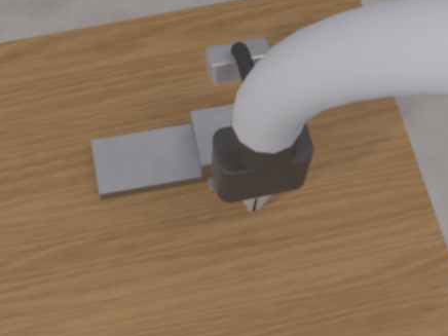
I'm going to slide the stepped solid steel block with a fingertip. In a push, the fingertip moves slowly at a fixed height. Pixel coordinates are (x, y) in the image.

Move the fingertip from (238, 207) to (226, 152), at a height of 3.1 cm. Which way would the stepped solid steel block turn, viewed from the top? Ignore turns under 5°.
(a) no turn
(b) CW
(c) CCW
c

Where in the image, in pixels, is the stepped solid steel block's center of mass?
(186, 151)

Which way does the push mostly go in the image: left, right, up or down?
up
